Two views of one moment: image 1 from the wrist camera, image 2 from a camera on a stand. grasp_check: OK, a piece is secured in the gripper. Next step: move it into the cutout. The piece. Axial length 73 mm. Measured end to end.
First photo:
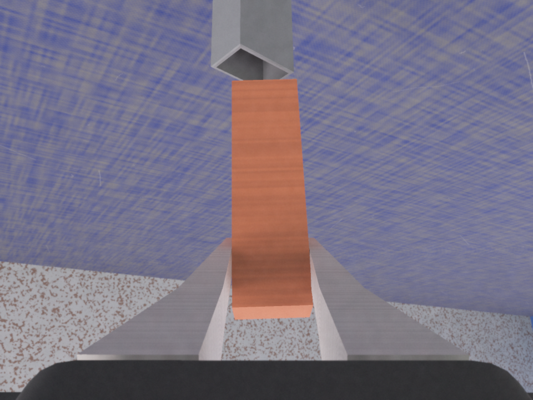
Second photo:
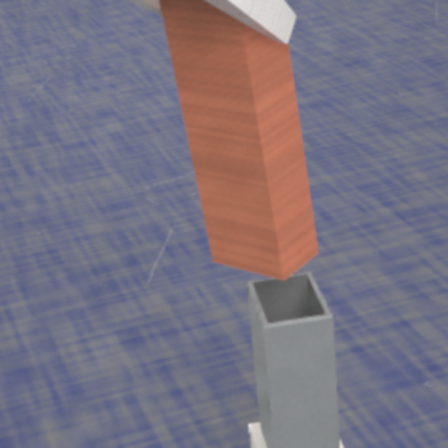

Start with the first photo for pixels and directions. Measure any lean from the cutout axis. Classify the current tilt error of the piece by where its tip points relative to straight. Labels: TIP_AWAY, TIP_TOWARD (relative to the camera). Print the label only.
TIP_AWAY
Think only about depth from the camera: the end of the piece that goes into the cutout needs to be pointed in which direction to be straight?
Toward the camera
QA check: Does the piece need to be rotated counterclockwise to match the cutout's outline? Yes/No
No
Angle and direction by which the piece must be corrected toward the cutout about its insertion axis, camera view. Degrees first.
41° clockwise
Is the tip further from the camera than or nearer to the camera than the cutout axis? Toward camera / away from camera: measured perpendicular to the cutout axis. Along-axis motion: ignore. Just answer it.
Nearer
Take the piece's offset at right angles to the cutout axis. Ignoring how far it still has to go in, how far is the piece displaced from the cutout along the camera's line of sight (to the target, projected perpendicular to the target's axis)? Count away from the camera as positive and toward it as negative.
-2.3 mm
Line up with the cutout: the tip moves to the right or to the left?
Left
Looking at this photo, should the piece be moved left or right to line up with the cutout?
It should be moved left.
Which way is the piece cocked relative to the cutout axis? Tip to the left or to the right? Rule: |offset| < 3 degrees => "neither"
neither
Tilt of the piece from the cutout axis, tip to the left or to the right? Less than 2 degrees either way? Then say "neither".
neither
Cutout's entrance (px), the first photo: (252, 70)
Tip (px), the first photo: (264, 92)
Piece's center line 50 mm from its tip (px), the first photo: (269, 232)
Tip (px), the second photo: (265, 257)
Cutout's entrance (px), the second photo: (288, 297)
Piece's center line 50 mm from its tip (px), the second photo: (227, 43)
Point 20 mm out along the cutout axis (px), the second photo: (281, 218)
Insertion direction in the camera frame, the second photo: [0.09, 0.84, 0.53]
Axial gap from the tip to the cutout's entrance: 10.4 mm
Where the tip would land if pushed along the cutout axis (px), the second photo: (268, 298)
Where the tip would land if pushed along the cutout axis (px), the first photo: (264, 66)
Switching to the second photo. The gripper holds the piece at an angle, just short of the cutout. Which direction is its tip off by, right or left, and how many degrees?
Right, 4 degrees
